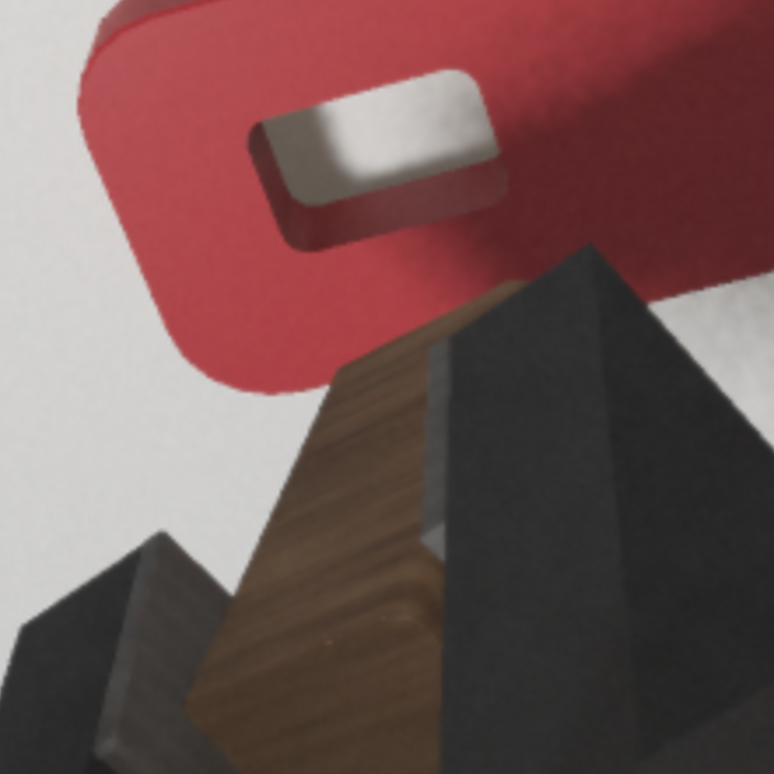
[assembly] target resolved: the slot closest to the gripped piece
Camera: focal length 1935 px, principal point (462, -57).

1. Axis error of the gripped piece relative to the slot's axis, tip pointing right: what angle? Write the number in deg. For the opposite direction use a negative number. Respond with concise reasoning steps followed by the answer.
Tip at (476, 385)
20 mm back along its center line: (396, 606)
If it were straight, that would be at (483, 594)
The difference has a component of 86.5 px left
At about 16.96 px/mm, that's 86.5 / 16.96 = 5.1 mm
Its rear end leans asin(5.1 / 20) = 15° that way, so its tip points right
So: +15
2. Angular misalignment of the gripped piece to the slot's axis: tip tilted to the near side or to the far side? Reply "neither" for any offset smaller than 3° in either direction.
Near side
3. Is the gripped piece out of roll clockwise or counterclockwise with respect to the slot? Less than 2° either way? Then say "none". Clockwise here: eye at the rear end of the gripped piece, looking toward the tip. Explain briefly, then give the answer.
Across its tip, its midline runs from (422, 324) to (528, 446)
Matched to the slot, that would run from (451, 316) to (499, 452)
So it's rolled about 22° counterclockwise
So: Counterclockwise
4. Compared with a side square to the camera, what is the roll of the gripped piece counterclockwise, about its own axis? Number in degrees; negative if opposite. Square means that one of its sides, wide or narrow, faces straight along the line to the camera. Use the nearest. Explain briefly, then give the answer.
Across its tip, its midline runs from (422, 324) to (528, 446)
Square to the camera, that would run from (395, 354) to (557, 416)
So it's rolled about 36° clockwise
So: -36
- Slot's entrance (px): (378, 163)
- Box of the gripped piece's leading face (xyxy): [325, 271, 633, 490]
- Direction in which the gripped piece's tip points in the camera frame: [0.24, -0.46, 0.86]
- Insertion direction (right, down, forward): [-0.02, -0.40, 0.91]
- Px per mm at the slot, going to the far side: 10.6
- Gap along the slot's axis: 30.1 mm
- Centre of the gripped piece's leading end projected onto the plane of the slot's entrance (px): (468, 161)
